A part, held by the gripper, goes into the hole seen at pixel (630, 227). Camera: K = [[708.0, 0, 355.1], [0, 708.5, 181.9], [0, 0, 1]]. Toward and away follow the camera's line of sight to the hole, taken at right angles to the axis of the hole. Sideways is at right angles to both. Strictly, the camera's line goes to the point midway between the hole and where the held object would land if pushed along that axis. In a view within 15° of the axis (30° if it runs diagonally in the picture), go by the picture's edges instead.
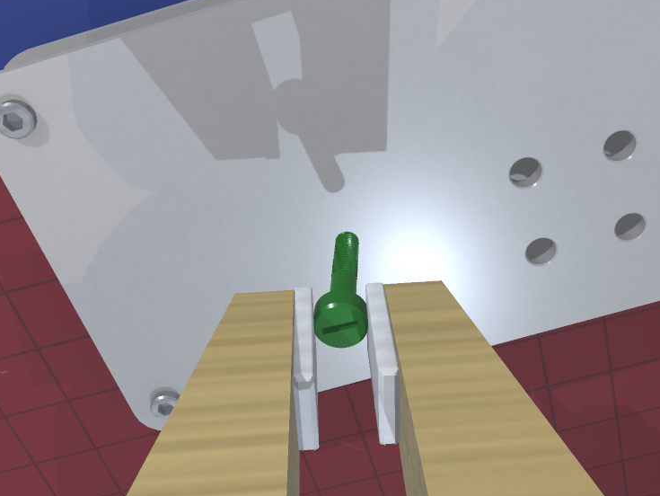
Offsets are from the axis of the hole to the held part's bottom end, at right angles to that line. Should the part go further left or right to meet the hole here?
right

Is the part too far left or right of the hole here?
left

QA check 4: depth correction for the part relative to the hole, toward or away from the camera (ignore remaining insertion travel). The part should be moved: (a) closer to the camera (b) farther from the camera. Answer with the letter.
b

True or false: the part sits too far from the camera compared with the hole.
False

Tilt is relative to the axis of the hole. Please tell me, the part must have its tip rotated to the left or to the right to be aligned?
To the left.

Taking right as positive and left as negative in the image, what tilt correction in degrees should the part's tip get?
-5.1°
